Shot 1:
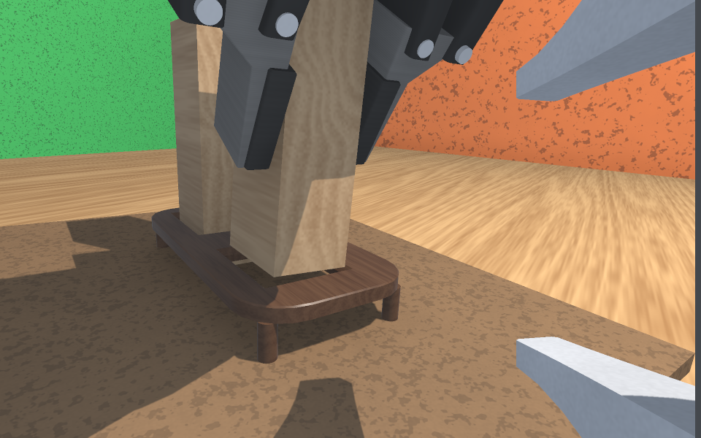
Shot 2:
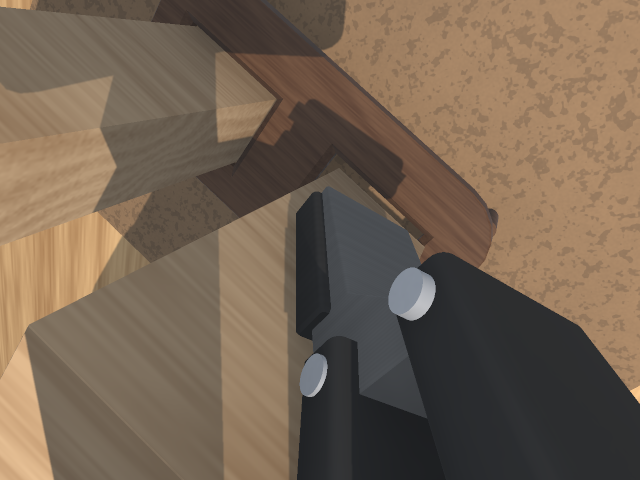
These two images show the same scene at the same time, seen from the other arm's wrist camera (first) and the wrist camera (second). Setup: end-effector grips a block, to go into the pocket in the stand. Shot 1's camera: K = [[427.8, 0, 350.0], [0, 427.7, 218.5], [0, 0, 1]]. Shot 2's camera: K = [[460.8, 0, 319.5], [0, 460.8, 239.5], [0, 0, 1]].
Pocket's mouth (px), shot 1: [281, 258]
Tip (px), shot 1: [285, 255]
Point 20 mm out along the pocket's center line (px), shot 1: [282, 194]
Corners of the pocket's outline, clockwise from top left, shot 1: [224, 250], [291, 239], [343, 267], [268, 284]
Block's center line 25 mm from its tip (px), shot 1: [291, 173]
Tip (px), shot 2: [353, 237]
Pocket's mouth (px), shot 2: [348, 227]
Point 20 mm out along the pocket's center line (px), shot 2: [320, 254]
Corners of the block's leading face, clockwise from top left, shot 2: [339, 167], [424, 247], [366, 302], [288, 228]
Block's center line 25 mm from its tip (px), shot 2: [321, 270]
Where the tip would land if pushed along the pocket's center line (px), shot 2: [355, 235]
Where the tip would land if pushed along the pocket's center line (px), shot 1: [285, 261]
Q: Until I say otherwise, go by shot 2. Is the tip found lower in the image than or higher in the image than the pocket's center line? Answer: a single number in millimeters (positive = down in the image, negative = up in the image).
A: +2.0
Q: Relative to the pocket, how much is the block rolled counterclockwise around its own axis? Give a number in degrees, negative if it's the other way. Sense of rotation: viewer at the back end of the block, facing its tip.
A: 0
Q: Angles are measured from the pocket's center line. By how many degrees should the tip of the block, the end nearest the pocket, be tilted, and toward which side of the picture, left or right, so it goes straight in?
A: 2° to the right
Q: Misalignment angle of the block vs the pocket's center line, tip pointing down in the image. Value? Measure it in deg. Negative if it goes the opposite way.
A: +3
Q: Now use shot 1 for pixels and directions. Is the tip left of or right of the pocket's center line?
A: Right
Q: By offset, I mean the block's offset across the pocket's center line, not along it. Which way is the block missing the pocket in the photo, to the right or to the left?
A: It's missing it to the right.
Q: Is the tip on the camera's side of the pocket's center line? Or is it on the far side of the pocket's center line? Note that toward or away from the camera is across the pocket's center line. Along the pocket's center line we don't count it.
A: Camera's side
